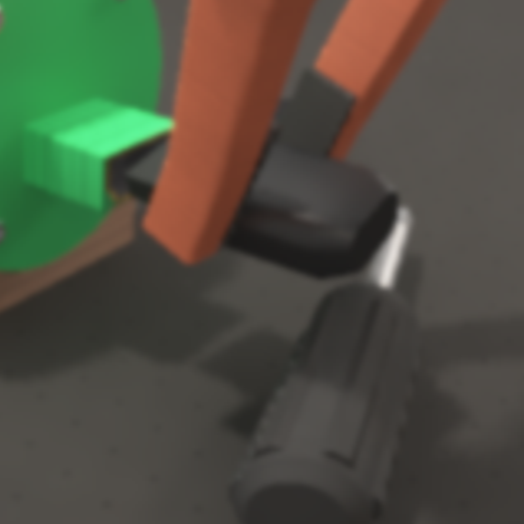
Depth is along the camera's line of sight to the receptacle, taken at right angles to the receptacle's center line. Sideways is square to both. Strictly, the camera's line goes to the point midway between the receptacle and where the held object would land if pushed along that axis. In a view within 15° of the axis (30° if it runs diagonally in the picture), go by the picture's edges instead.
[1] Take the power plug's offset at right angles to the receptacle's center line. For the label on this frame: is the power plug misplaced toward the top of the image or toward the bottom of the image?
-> Top
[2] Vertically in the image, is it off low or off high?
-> High
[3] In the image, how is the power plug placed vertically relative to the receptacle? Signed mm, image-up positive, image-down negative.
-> +1.6 mm
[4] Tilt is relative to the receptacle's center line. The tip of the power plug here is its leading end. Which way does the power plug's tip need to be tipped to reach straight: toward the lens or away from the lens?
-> Toward the lens, by 4°.
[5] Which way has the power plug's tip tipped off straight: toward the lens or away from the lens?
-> Away from the lens, by 4°.
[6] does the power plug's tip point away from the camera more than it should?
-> yes
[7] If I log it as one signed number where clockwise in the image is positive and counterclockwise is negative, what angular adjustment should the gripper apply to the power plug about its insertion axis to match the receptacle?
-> 16°
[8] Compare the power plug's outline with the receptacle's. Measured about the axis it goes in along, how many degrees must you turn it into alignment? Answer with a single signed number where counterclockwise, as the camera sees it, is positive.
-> -16 degrees
